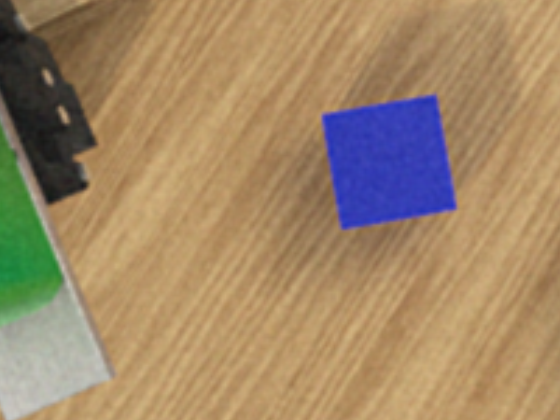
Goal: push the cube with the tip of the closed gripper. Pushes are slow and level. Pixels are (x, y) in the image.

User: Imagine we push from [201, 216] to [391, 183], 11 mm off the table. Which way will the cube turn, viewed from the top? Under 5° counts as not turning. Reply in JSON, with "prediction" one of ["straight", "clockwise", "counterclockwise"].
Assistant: {"prediction": "counterclockwise"}
